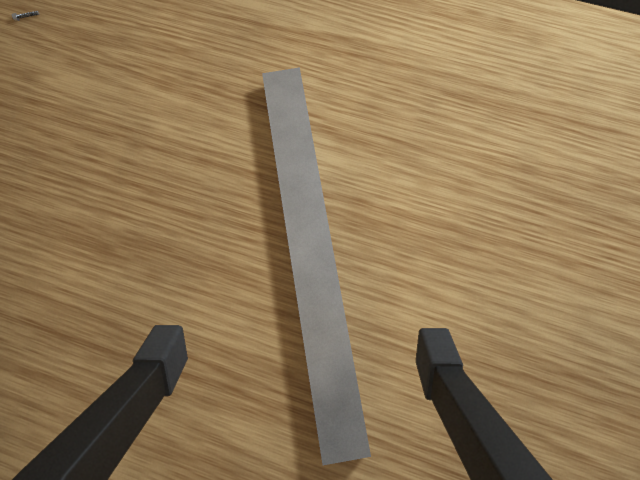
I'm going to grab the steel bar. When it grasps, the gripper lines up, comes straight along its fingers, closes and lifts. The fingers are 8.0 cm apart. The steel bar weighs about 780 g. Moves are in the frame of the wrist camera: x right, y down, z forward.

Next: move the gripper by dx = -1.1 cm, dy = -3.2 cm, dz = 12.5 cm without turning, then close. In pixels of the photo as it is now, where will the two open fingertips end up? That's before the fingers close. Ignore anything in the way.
(231, 246) and (355, 247)

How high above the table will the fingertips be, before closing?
0.9 cm

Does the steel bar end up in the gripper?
Yes.
